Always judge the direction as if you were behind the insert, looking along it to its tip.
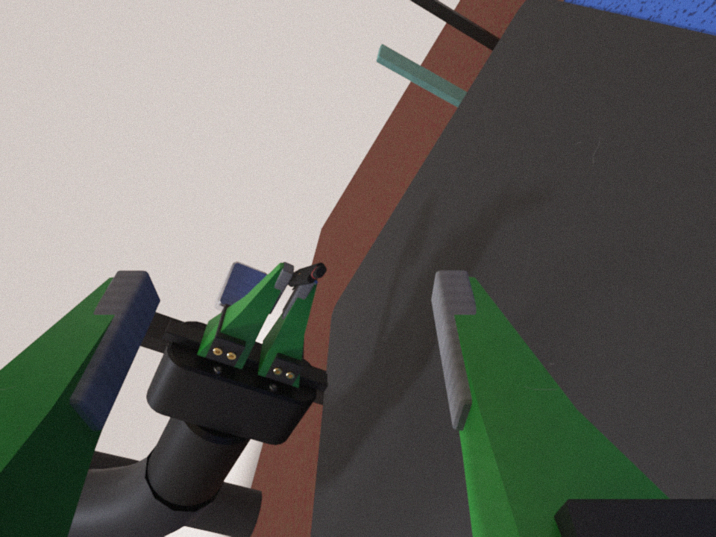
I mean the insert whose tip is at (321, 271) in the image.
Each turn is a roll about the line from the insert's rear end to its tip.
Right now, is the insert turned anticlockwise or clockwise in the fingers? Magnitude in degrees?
17° anticlockwise
